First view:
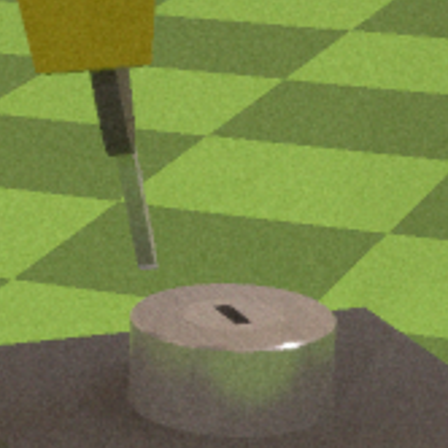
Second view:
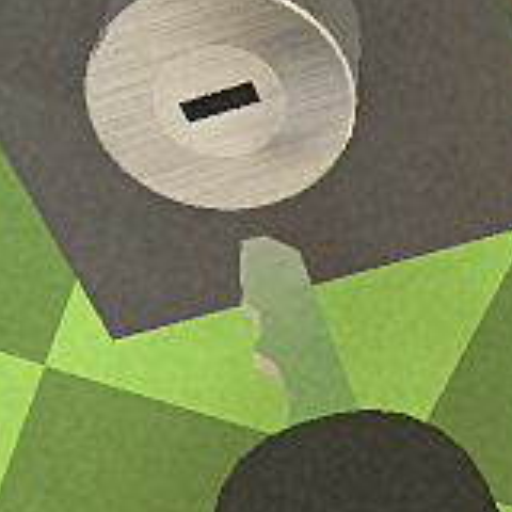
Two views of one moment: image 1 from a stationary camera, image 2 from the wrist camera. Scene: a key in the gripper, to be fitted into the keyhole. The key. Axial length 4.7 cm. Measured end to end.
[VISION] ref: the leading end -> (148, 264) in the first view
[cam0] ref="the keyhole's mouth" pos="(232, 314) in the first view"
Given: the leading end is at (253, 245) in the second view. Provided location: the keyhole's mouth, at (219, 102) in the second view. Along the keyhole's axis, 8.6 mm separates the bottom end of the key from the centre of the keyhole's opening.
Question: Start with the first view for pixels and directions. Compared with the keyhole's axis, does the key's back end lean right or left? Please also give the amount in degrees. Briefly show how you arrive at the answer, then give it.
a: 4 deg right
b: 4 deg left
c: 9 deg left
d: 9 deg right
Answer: Leading end at (148, 264)
30 mm back along its center line: (114, 89)
If it were straight, that would be at (152, 54)
The difference has a component of 36.0 px left
At about 7.52 px/mm, that's 36.0 / 7.52 = 4.8 mm
Its back end leans asin(4.8 / 30) = 9° that way, so its leading end points right
Answer: c

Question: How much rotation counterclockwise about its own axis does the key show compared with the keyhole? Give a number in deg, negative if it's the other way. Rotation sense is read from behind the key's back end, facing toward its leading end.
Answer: -21

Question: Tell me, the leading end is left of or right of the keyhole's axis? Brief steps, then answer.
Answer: Leading end at (148, 264), keyhole at (232, 314)
Gap along the axis ≈ 8.6 mm
Pushed straight in, it lands at (147, 322)
Its miss has a component of 84.5 px left
Scale that way ≈ 7.22 px/mm
Offset = 84.5 / 7.22 = 11.7 mm
Answer: Left

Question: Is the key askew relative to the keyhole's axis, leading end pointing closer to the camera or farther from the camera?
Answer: Farther

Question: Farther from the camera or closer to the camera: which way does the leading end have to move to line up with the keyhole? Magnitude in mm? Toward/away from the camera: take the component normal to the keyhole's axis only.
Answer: 4.4 mm farther
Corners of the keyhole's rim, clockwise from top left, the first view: (212, 306), (229, 304), (253, 323), (235, 324)
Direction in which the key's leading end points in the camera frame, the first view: [0.25, 0.78, 0.57]
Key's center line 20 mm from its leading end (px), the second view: (309, 404)
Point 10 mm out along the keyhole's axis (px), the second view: (207, 158)
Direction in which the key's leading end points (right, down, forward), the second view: [-0.31, -0.57, 0.76]
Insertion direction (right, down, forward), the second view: [0.03, -0.44, 0.89]
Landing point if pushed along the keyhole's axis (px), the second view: (261, 194)
